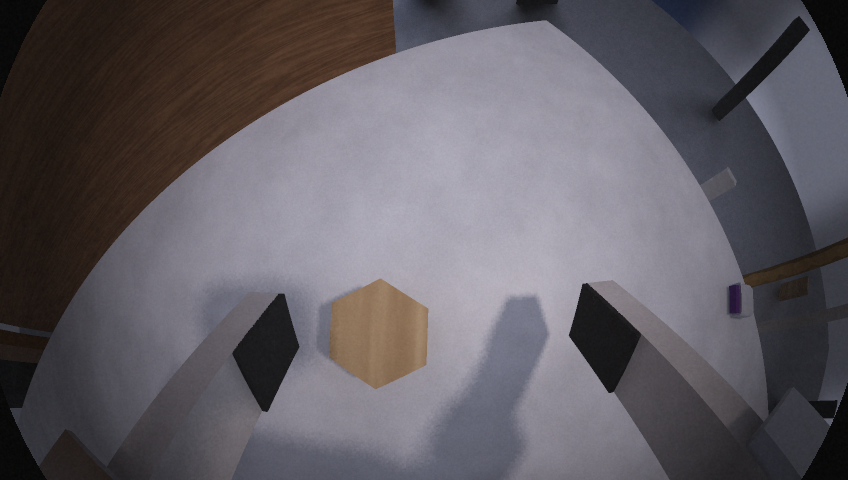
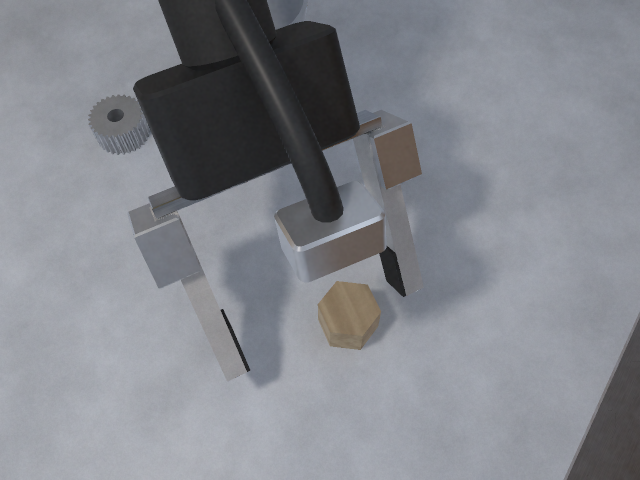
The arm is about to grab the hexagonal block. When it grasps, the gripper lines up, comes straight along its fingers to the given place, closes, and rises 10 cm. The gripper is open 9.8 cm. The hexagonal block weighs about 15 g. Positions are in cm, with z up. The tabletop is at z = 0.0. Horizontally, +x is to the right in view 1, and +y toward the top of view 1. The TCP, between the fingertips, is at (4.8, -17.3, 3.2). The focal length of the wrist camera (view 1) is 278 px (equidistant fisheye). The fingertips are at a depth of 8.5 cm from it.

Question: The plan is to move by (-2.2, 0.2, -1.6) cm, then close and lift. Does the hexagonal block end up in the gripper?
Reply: Yes.
